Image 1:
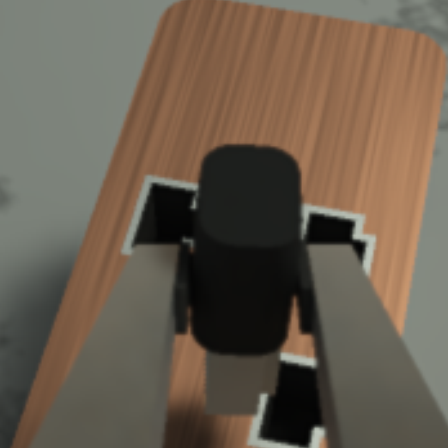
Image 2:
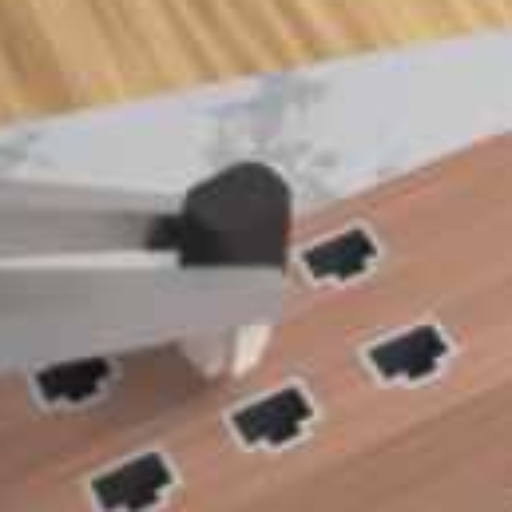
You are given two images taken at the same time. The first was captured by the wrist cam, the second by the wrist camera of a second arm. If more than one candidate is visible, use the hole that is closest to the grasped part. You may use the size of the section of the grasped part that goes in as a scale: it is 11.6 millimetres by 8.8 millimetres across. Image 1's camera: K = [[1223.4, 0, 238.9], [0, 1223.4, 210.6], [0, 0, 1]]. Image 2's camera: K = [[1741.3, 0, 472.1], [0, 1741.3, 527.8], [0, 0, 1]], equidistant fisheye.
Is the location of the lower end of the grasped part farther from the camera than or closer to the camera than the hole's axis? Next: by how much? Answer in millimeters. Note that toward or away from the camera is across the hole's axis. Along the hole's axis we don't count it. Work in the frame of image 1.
2 mm closer
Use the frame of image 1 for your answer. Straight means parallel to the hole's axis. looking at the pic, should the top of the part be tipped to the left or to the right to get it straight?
left
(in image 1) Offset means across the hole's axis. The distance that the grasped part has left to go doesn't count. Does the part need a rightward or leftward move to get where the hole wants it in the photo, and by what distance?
Rightward, 8 mm
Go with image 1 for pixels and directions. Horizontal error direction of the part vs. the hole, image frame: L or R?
L
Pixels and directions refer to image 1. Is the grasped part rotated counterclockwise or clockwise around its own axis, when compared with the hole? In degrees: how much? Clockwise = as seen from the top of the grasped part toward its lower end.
13 degrees counterclockwise
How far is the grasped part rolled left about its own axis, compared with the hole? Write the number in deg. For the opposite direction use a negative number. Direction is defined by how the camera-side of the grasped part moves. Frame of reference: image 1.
-13
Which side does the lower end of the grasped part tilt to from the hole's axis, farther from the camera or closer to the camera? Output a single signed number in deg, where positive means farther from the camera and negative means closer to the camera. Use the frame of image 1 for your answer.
-10
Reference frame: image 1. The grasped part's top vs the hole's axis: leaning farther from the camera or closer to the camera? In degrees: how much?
10 degrees farther
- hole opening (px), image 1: [292, 403]
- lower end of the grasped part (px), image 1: [230, 378]
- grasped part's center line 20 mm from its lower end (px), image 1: [241, 277]
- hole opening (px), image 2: [271, 415]
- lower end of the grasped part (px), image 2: [224, 348]
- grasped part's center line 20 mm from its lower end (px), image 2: [232, 262]
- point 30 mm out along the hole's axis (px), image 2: [251, 298]
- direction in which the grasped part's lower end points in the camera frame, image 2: [-0.17, 0.56, 0.81]
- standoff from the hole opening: 11 mm
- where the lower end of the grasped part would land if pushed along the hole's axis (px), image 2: [232, 390]
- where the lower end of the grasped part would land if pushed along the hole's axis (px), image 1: [231, 414]
